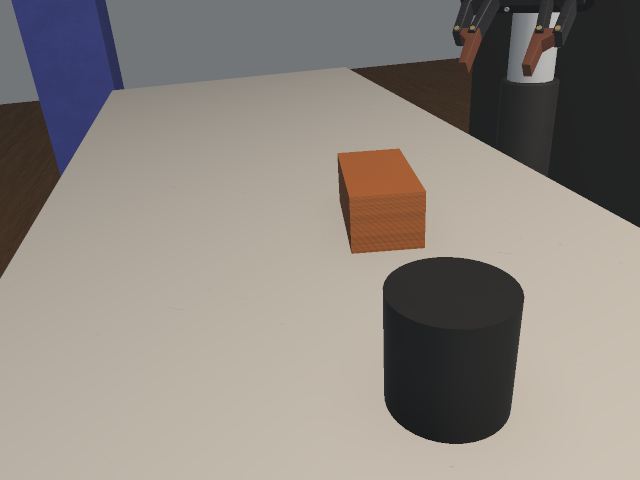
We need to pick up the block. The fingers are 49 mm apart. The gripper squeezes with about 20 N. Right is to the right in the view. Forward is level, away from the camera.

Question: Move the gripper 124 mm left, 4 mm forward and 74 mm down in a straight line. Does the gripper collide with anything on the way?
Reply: Yes.
